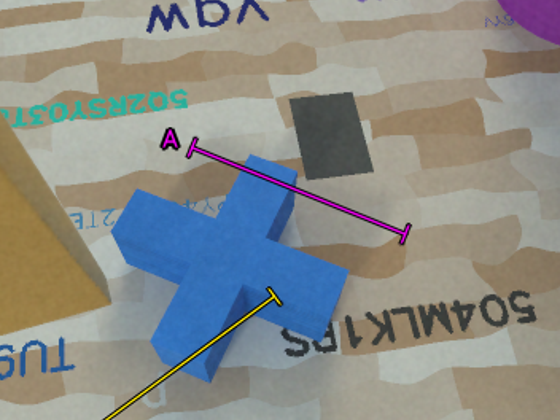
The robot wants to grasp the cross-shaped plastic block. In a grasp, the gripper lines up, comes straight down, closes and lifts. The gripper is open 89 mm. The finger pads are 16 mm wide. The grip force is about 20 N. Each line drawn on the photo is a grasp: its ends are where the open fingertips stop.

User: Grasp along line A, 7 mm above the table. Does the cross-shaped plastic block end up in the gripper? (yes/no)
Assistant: yes
